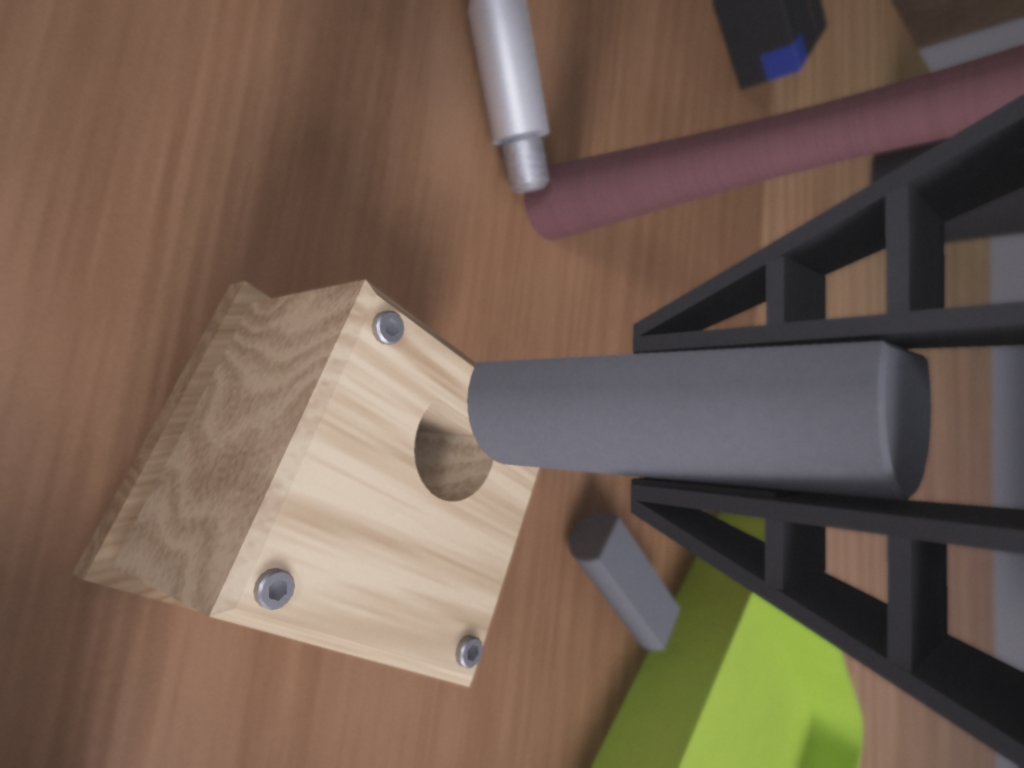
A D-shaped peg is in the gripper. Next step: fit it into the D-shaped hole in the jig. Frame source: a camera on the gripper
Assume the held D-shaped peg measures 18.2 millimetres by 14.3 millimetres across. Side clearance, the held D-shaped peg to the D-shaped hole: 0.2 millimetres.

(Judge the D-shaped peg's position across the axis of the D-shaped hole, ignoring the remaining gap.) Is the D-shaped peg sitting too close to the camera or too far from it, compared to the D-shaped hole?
Too close

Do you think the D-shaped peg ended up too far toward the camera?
Yes

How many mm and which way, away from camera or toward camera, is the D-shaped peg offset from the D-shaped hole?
6.4 mm toward the camera.

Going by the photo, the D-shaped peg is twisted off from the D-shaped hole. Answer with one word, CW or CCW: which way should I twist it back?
CW

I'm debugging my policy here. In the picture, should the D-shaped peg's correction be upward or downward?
Downward
